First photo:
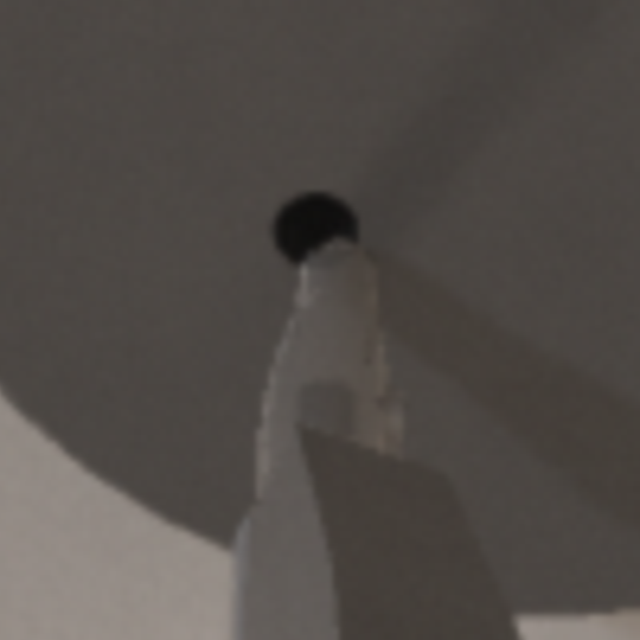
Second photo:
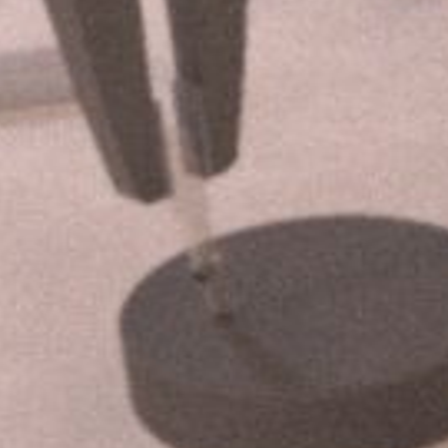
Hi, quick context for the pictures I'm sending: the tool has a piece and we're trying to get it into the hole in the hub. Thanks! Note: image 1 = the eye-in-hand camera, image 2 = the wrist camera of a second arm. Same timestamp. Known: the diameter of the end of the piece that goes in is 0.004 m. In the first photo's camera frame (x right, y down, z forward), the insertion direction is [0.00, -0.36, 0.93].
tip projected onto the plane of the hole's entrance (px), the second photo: (223, 323)
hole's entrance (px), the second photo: (221, 318)
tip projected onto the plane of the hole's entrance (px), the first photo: (341, 259)
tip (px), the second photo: (223, 321)

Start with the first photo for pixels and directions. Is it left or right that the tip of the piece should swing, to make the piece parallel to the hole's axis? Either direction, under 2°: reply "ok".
left
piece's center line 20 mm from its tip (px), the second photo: (196, 227)
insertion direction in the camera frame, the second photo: [0.12, 0.84, 0.53]
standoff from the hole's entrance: 0.3 mm

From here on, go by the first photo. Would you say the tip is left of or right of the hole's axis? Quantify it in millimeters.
1.3 mm right

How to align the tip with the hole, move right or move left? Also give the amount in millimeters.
1.3 mm left
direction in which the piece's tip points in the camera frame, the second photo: [0.24, 0.79, 0.56]
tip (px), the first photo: (341, 262)
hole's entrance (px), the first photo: (316, 231)
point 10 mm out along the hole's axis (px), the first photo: (319, 326)
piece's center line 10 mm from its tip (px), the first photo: (329, 377)

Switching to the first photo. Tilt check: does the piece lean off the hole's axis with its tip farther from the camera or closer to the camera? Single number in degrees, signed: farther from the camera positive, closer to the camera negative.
-6

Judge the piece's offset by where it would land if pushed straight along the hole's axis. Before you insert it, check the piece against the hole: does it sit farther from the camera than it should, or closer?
Farther

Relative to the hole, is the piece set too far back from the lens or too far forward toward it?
Too far back from the lens, 1.7 mm.
